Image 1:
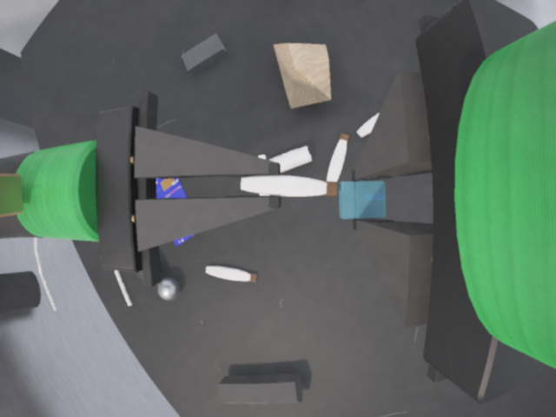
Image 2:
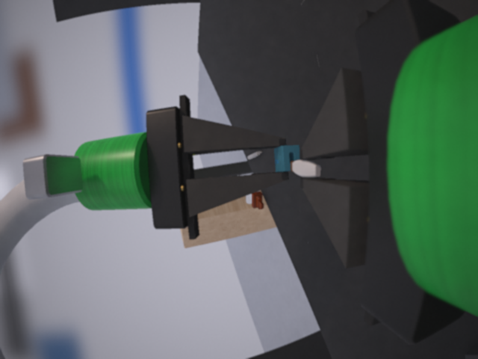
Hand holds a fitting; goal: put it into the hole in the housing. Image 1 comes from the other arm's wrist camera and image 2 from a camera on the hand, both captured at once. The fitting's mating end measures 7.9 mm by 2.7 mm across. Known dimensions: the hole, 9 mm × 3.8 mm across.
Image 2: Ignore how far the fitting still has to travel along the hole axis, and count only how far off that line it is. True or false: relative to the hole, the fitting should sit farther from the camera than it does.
True

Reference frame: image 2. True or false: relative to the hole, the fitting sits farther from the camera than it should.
False

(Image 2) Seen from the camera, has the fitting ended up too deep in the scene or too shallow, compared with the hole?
Too shallow

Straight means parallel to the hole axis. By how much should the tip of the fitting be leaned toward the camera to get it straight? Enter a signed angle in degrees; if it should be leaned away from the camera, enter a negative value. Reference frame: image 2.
4°

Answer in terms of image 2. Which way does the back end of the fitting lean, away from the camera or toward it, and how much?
Toward the camera, 4 degrees.

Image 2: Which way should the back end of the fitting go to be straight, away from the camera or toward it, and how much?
Away from the camera, 4 degrees.

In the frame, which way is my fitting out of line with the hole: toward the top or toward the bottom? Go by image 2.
bottom

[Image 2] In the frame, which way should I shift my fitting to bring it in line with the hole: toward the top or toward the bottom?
top

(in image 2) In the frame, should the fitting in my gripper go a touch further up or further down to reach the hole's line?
up

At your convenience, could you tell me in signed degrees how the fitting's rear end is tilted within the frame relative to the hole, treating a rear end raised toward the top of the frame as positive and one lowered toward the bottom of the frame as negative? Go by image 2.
-4°

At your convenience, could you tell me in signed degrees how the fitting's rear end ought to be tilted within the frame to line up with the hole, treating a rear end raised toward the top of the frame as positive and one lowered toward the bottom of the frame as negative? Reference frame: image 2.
+4°
